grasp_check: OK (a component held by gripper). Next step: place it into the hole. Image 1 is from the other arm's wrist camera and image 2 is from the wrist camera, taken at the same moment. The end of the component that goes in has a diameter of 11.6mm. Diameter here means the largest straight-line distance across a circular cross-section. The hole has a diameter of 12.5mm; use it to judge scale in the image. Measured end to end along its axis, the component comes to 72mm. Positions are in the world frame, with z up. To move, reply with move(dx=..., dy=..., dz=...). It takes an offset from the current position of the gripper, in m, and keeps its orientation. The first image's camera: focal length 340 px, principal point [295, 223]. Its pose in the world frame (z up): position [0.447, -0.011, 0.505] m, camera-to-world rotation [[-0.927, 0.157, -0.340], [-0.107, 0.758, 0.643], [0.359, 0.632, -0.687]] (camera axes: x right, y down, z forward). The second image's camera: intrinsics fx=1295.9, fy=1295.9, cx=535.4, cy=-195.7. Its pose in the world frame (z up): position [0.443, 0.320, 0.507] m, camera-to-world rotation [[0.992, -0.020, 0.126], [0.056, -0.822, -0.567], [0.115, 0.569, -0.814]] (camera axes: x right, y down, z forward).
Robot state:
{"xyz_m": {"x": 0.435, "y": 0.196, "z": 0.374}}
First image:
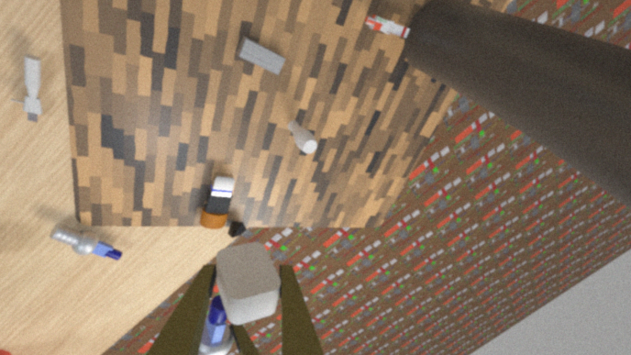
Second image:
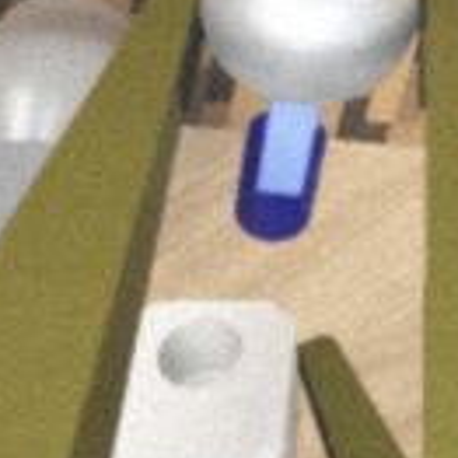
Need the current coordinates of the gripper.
{"x": 0.435, "y": 0.196, "z": 0.374}
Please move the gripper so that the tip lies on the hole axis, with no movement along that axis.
move(dx=-0.011, dy=0.001, dz=0.008)
